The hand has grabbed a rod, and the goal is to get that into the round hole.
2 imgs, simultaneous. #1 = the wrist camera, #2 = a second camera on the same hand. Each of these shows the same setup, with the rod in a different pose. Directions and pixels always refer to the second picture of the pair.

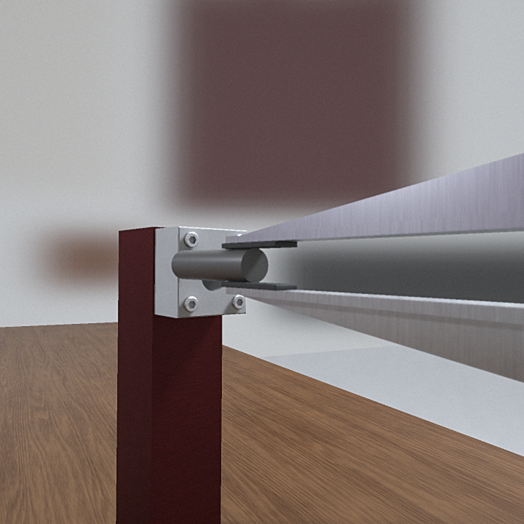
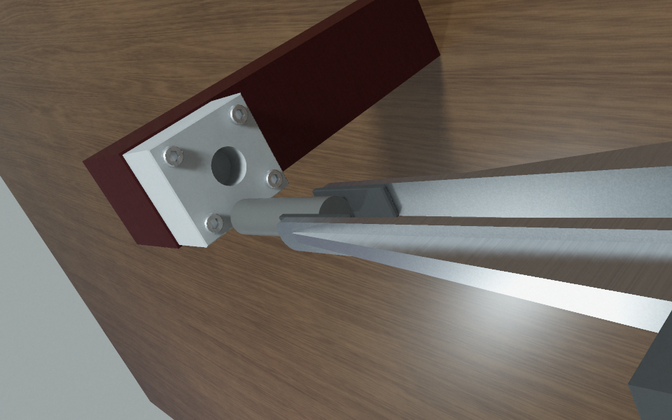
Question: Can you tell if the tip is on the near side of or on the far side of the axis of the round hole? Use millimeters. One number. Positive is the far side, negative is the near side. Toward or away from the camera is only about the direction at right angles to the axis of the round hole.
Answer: 3.8
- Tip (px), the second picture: (246, 216)
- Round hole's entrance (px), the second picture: (229, 166)
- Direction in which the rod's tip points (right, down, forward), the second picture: [-0.63, 0.00, 0.78]

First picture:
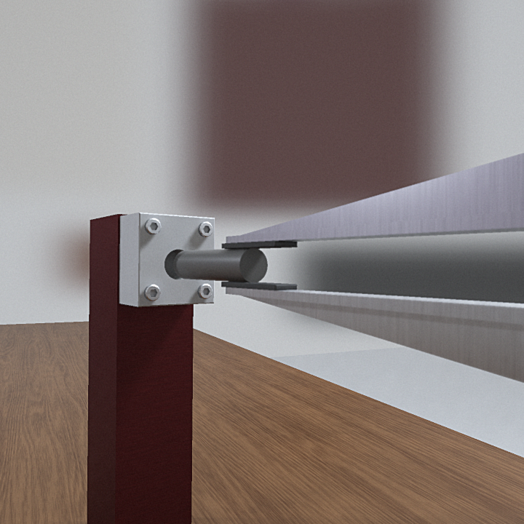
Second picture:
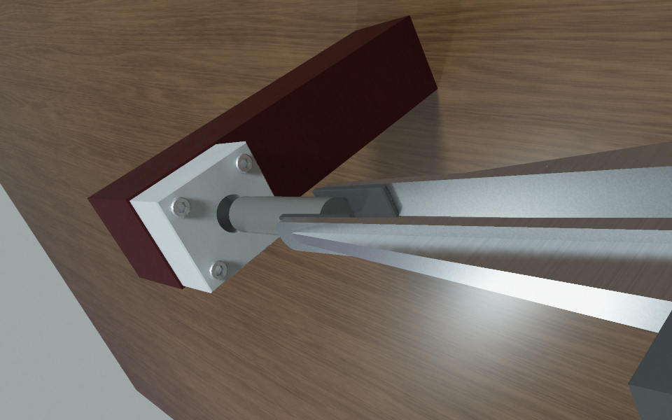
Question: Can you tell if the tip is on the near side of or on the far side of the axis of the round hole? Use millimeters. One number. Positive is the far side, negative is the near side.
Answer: 0.1
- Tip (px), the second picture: (244, 214)
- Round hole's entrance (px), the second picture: (233, 213)
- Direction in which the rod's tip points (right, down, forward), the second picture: [-0.64, -0.02, 0.77]

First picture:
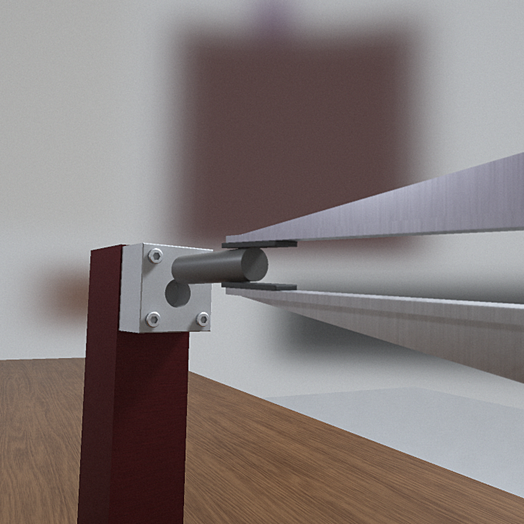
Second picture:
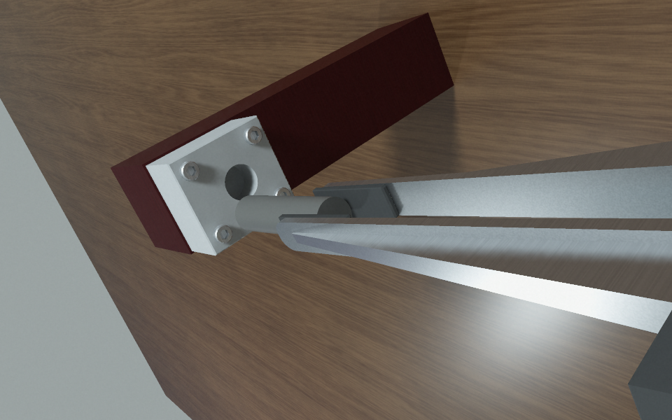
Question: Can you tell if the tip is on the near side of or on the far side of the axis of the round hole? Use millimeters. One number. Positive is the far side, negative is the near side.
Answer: -4.5
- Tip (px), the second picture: (251, 213)
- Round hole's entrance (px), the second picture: (241, 182)
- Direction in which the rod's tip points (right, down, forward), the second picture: [-0.59, -0.03, 0.81]

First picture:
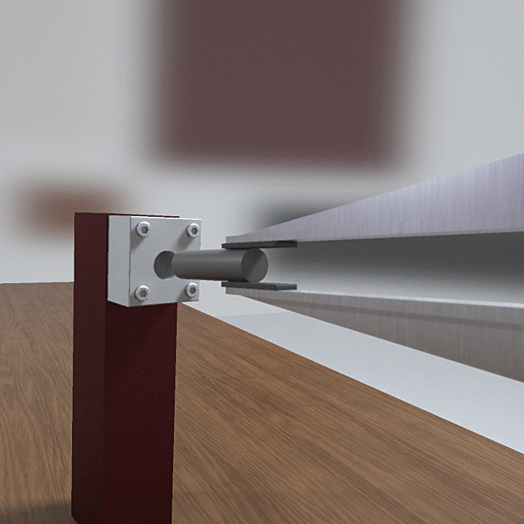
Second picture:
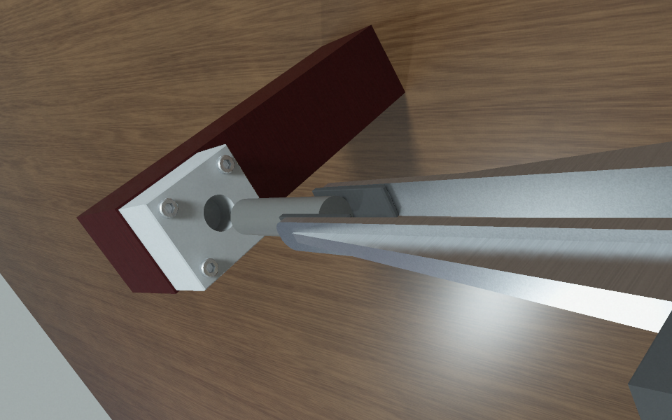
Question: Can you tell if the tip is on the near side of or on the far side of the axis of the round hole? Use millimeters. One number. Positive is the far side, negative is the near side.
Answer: -0.6
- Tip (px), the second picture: (246, 216)
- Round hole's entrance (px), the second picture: (220, 213)
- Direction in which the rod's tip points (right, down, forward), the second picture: [-0.63, 0.00, 0.78]

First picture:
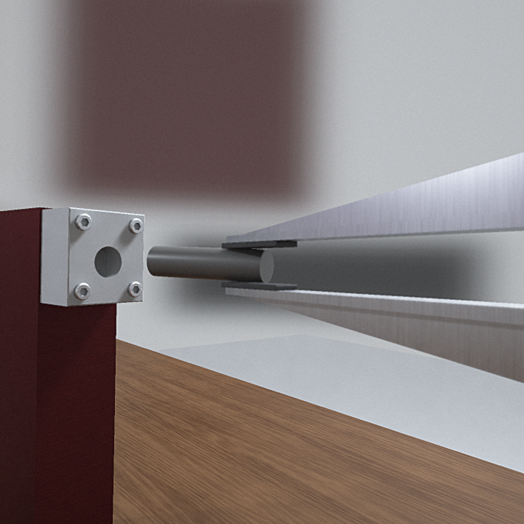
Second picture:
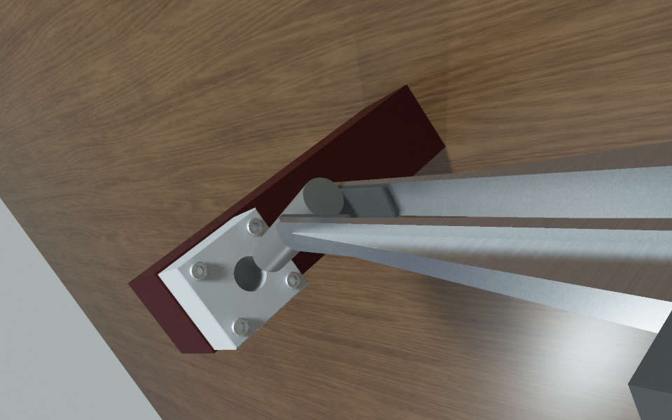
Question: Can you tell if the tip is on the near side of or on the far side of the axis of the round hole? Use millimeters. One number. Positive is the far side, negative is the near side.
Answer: -2.8
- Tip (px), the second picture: (269, 255)
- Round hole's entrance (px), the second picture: (250, 273)
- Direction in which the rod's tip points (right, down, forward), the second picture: [-0.40, 0.38, 0.83]
